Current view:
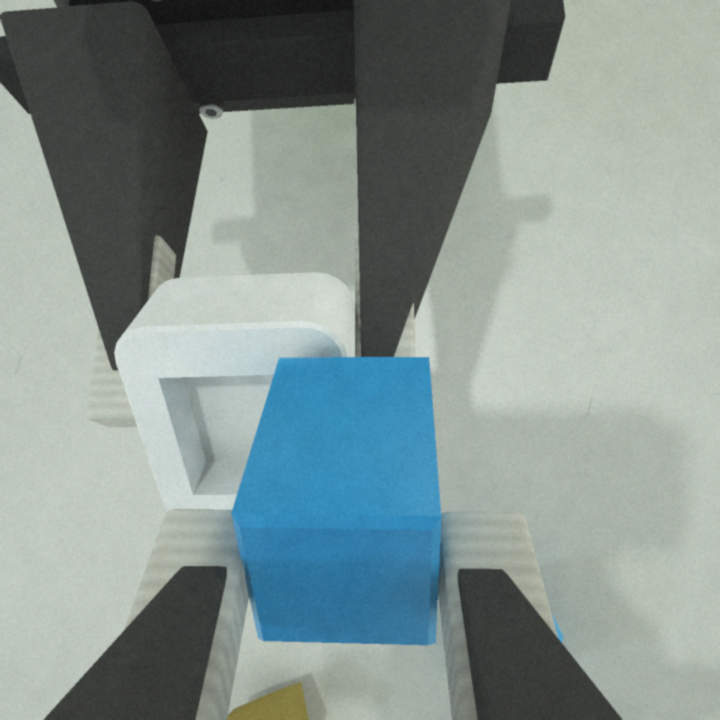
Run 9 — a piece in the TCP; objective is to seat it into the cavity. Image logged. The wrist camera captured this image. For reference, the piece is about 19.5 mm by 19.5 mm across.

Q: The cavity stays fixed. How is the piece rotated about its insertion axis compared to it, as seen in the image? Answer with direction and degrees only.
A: clockwise 1.7 degrees

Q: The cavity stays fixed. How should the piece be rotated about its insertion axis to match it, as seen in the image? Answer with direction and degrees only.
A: counterclockwise 1.7 degrees

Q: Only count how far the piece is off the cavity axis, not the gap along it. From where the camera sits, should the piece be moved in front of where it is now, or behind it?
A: behind

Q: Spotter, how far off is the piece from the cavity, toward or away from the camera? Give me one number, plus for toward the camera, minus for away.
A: +11 mm

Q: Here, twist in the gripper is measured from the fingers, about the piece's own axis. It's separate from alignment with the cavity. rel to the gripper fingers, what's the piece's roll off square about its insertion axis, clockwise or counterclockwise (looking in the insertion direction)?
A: counterclockwise

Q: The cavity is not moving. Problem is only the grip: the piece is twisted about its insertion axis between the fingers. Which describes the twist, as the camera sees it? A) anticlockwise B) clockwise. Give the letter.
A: A

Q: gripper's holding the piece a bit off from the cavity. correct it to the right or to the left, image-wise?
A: to the left

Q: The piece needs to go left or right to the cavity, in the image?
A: Left
